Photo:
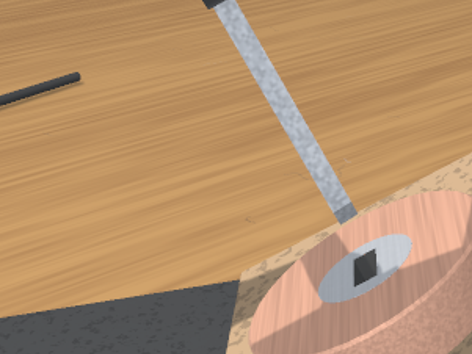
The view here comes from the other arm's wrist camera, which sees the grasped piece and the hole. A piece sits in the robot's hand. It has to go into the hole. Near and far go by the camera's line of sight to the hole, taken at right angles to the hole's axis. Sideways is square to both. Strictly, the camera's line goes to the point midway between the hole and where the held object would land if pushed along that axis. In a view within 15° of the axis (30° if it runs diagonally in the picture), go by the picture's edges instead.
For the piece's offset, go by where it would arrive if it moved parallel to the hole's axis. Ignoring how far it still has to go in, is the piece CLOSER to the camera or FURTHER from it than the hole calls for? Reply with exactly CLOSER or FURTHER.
CLOSER

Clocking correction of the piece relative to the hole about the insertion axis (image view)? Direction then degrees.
CW 11.3 deg

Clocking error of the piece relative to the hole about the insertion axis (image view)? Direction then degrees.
CCW 11.3 deg

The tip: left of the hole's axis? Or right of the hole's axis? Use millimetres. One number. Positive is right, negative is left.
1

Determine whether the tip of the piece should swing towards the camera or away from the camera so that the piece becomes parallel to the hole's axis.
towards

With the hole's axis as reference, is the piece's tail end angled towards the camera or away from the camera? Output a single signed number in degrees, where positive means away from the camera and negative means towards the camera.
-6.3
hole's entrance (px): [365, 267]
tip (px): [347, 216]
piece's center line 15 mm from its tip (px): [287, 112]
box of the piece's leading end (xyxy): [336, 207, 358, 225]
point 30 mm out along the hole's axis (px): [247, 57]
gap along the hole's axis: 9 mm
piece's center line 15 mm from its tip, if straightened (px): [286, 107]
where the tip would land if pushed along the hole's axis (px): [380, 275]
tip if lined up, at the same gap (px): [332, 209]
